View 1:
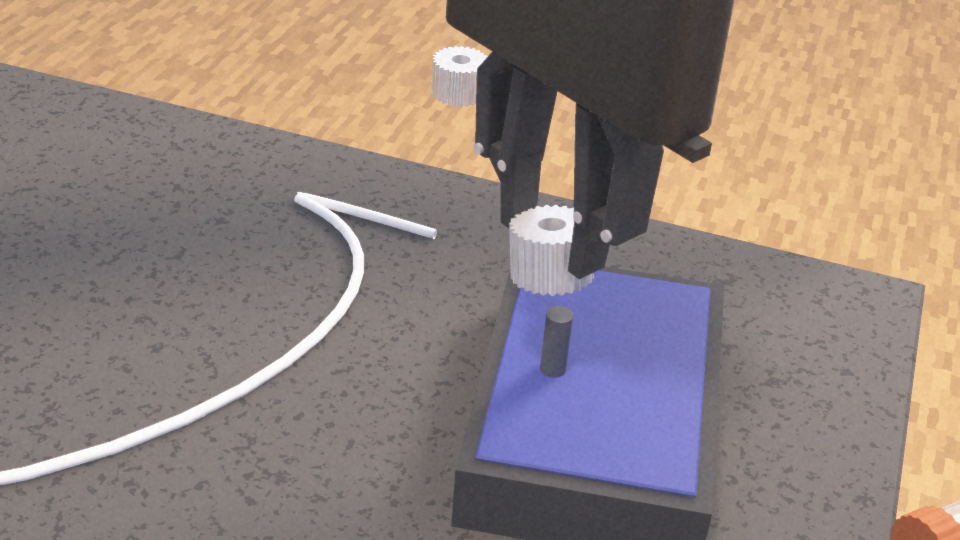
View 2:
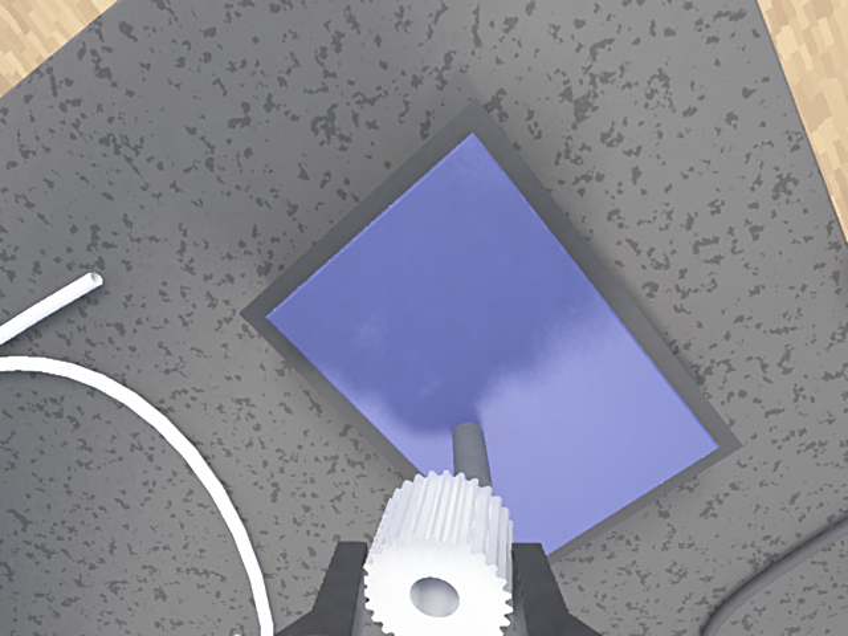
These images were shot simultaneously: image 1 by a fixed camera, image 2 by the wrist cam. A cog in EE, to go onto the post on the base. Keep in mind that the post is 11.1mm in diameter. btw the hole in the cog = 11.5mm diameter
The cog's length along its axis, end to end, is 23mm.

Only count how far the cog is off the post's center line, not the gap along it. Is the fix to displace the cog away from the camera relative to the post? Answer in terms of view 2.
Yes
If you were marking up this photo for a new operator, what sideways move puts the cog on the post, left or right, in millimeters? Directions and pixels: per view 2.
Right, 8 mm
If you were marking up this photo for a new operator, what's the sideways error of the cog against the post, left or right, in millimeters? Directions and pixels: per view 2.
Left, 8 mm
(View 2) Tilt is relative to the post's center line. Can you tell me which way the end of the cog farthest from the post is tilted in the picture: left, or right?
Left
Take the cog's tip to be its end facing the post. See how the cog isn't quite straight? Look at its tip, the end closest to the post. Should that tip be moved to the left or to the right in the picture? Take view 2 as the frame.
Left
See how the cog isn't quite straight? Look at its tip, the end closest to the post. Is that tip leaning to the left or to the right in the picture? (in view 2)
Right
